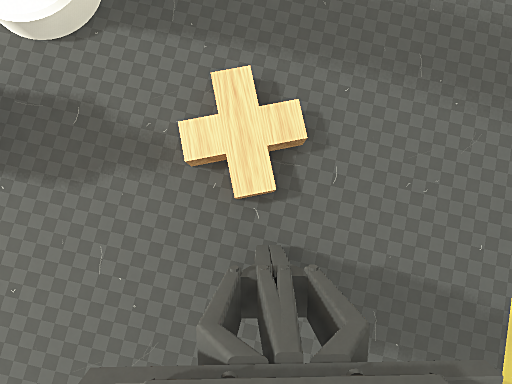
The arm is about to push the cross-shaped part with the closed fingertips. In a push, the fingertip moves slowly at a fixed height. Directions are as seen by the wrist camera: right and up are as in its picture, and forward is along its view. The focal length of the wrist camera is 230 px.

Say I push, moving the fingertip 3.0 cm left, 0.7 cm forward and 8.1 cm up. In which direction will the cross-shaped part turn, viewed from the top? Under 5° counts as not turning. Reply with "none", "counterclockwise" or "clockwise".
clockwise
